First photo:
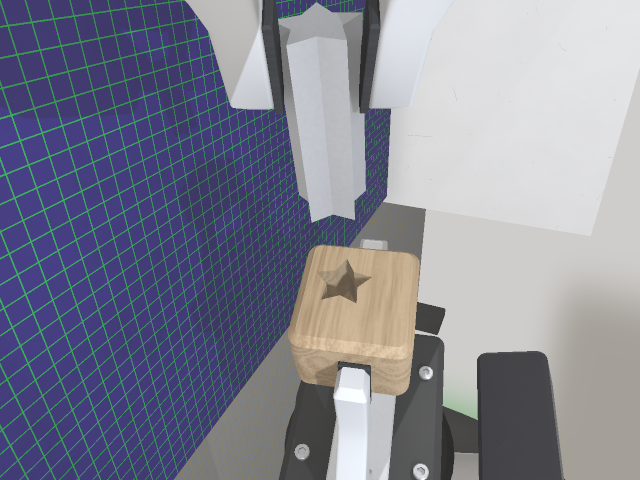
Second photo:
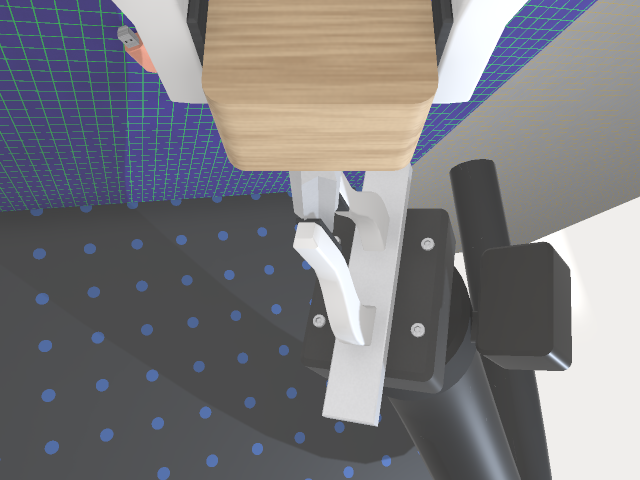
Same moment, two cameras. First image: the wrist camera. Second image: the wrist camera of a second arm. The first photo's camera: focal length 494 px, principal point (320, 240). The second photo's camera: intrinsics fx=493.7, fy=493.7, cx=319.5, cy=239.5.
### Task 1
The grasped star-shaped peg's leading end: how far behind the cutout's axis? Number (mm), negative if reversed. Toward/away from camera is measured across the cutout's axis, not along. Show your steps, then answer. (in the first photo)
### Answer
The first photo: leading end at (332, 200), cutout at (342, 281)
The second photo: leading end at (316, 161), cutout at (305, 84)
Let g be the gap along the axis, d the offset away from the first photo's camera, and s the offset to the right in the first photo
s ≈ -0.6 mm
In the first photo it looks 16.0 mm out along the axis: 0.59 g + 0.81 d = 16.0
In the second photo it looks 17.1 mm out along the axis: 0.59 g - 0.22 d + 0.77 s = 17.1
Solving: g = 29.2 mm, d = -1.5 mm
Answer: -1.5
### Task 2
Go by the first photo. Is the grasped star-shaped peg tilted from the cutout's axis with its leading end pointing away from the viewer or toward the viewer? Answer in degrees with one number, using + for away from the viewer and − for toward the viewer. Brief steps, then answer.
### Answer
Leading end at (332, 200)
30 mm back along its center line: (319, 57)
If it were straight, that would be at (319, 57)
The difference has a component of 0.0 px toward the viewer
At about 3.38 px/mm, that's 0.0 / 3.38 = 0.0 mm
Its rear end leans asin(0.0 / 30) = 0° that way
Answer: 0
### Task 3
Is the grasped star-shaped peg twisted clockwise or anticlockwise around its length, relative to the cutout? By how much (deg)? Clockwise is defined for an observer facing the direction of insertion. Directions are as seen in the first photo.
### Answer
11° anticlockwise
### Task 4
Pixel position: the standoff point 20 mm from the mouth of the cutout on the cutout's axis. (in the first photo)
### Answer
(337, 225)
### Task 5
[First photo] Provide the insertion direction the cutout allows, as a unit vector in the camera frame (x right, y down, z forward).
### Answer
[0.08, 0.66, 0.75]
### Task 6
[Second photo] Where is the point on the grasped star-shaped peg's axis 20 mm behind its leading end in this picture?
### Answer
(316, 196)
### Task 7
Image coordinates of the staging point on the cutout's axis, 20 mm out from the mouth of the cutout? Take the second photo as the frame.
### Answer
(308, 142)
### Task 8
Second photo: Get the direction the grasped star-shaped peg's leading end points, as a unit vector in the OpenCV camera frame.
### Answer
[0.00, -0.32, -0.95]
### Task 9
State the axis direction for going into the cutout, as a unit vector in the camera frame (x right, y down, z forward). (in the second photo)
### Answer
[0.00, -0.32, -0.95]
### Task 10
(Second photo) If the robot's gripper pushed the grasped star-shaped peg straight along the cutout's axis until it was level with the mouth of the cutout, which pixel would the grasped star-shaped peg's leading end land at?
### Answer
(314, 83)
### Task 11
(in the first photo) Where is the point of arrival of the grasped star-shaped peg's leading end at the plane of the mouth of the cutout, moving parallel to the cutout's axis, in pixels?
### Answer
(340, 287)
